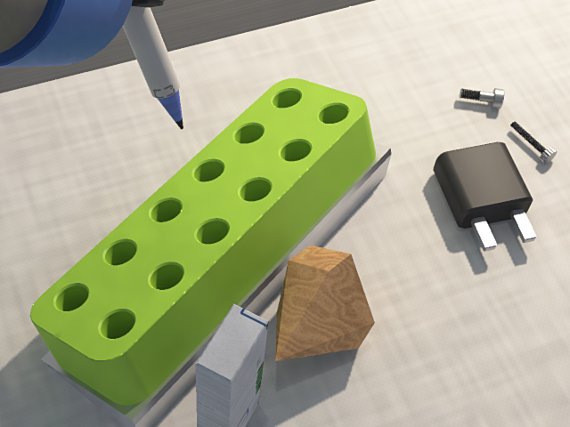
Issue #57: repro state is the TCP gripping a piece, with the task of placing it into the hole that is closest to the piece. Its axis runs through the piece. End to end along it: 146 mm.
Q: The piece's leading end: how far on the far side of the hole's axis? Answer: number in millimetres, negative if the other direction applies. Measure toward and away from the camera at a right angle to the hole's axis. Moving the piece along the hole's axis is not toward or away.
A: +0.8
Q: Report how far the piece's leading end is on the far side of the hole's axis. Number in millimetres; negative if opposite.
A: +0.8
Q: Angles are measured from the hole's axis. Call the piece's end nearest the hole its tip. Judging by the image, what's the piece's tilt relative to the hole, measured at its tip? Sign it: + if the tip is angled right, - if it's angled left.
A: 2°
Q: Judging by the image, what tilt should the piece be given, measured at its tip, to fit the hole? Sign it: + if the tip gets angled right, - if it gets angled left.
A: -2°
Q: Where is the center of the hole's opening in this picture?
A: x=211, y=231
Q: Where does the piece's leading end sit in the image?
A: x=182, y=128
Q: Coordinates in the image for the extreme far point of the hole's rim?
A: x=208, y=220
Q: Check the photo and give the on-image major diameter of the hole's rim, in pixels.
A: 33 px
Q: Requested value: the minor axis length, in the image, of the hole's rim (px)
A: 22 px
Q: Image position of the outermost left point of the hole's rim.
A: x=196, y=236
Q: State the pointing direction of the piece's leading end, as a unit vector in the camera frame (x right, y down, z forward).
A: [0.24, 0.70, 0.67]
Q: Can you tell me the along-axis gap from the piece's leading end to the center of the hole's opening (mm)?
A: 58.5 mm
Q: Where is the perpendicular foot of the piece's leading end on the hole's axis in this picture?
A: x=174, y=132
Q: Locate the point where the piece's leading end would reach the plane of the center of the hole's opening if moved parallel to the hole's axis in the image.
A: x=218, y=227
